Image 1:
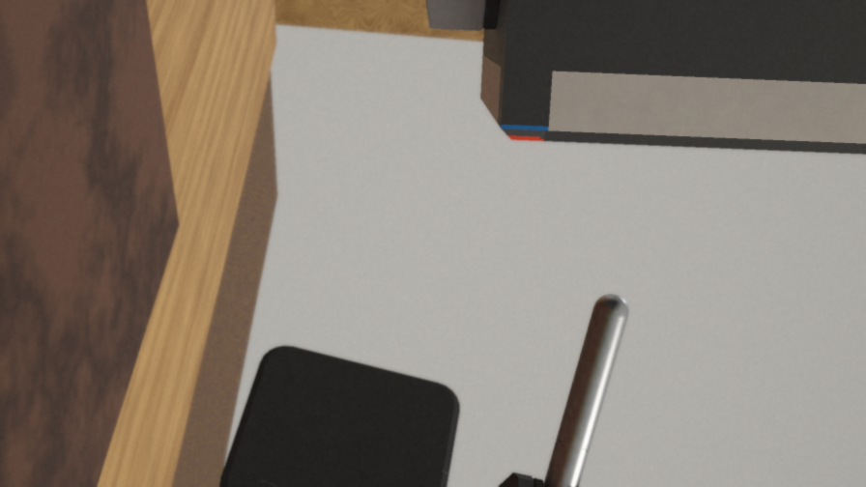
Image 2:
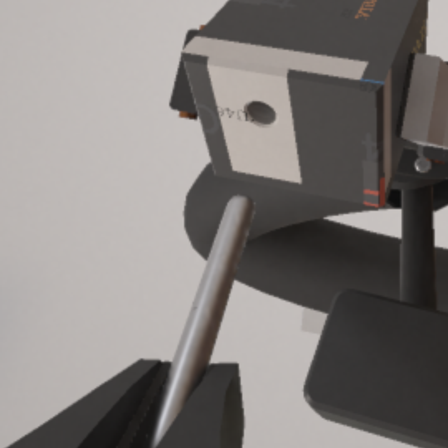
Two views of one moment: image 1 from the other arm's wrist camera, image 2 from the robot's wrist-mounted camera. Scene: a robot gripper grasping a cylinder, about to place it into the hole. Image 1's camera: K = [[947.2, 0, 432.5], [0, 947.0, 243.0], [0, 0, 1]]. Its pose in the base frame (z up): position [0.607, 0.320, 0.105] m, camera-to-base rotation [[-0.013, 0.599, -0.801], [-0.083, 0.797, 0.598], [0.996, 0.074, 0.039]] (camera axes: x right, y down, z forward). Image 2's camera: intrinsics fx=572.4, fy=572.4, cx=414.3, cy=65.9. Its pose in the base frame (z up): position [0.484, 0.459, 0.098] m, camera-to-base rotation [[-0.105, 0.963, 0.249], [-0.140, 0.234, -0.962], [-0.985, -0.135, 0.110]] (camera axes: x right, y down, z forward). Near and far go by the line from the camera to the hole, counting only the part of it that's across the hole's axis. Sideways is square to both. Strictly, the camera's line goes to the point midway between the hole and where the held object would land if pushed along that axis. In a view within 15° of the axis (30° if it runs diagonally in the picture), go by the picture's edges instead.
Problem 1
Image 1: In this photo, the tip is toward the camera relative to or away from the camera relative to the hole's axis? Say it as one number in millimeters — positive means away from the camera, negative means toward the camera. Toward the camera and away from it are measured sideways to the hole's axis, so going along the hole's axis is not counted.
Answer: 0.5
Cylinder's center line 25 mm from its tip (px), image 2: (186, 375)
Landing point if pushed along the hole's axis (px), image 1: (631, 120)
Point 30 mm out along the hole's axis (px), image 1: (668, 392)
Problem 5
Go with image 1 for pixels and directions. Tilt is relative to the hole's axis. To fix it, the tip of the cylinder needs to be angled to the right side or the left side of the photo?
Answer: It needs to be angled to the left side.
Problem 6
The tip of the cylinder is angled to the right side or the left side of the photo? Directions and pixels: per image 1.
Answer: It is angled to the right side.
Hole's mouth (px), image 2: (260, 114)
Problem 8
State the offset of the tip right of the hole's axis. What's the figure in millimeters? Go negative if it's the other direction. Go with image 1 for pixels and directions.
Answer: -6.8
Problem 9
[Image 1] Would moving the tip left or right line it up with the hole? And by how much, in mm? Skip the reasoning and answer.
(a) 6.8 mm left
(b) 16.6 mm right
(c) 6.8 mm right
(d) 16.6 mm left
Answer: c
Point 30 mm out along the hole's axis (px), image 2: (168, 259)
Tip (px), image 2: (244, 198)
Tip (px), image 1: (615, 295)
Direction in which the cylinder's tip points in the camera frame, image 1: [0.23, -0.95, -0.22]
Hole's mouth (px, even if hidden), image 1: (696, 125)
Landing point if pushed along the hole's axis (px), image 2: (294, 111)
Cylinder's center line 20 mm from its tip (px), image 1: (569, 456)
